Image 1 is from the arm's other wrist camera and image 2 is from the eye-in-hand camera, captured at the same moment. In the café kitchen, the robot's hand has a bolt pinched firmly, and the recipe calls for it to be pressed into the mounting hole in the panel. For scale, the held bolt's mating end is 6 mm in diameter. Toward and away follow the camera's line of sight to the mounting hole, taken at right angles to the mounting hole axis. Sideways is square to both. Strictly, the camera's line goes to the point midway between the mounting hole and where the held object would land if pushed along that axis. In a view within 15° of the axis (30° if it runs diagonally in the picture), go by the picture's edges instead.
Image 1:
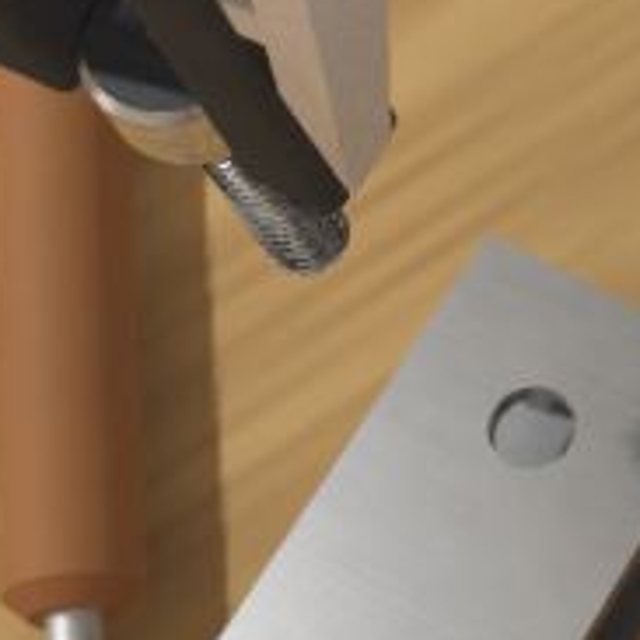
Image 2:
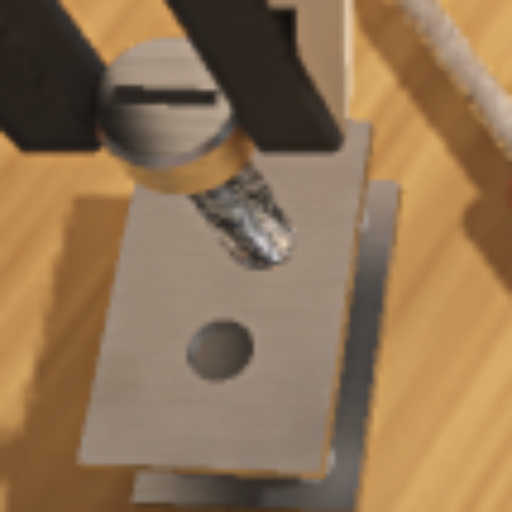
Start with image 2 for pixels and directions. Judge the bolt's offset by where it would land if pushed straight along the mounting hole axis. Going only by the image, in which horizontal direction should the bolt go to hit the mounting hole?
Leftward
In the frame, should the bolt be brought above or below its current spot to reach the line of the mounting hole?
Below
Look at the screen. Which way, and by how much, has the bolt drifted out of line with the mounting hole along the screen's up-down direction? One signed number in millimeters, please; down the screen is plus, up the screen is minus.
-0.7 mm
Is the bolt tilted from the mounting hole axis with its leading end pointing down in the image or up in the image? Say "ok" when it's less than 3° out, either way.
ok
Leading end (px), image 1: (308, 238)
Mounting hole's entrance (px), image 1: (532, 427)
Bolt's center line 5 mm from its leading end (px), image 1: (286, 205)
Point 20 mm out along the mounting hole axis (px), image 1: (480, 331)
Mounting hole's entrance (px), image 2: (220, 350)
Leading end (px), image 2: (263, 242)
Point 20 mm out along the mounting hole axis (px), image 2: (152, 274)
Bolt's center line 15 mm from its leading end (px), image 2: (212, 166)
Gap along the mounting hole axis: 25.9 mm
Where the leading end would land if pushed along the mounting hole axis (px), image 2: (334, 344)
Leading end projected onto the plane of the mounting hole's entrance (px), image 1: (399, 375)
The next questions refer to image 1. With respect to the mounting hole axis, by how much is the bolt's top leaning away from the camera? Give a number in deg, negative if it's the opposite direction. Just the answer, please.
1
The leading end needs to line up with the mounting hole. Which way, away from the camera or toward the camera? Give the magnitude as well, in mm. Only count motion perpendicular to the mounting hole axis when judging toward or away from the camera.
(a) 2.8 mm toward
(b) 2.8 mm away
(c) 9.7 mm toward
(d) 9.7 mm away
c
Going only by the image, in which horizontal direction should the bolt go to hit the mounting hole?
Rightward
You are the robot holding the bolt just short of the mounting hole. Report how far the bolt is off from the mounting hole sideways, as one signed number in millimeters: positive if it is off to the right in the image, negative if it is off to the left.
-6.8 mm
